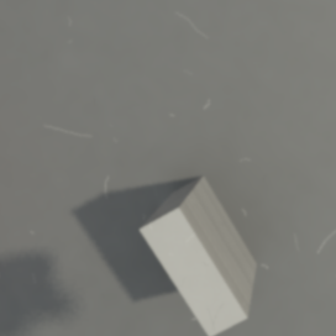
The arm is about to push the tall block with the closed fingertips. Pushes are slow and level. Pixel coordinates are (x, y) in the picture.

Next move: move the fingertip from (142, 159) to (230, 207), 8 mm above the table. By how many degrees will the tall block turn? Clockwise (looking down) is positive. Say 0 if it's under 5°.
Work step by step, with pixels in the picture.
In the picture, it goes mostly right.
The center of mass is at (206, 249). Projected to the push's height, it's at (213, 233).
The push's line passes above the center of mass.
Pushing right, above the center of mass, turns it clockwise.
Answer: 56
